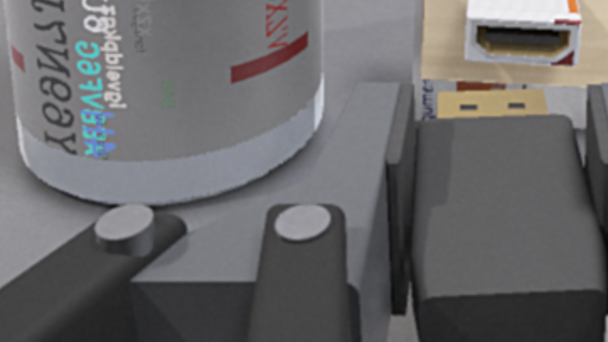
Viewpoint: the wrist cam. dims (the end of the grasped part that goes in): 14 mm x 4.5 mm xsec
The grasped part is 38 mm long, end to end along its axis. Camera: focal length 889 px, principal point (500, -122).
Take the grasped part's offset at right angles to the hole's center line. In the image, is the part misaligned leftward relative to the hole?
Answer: Yes

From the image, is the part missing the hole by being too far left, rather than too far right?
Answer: Yes

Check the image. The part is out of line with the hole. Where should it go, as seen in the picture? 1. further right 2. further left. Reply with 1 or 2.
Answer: 1

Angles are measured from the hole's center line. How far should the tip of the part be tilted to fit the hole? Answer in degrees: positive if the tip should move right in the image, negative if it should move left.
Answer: +4°

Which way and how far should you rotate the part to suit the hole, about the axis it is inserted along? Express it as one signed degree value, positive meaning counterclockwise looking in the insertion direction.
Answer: -3°

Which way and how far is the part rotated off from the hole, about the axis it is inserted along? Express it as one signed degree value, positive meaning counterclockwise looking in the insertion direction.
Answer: +3°

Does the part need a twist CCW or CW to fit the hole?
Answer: It needs a 3° twist CW.

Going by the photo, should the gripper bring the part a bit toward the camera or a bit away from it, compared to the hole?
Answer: A bit toward the camera, 0.8 mm.
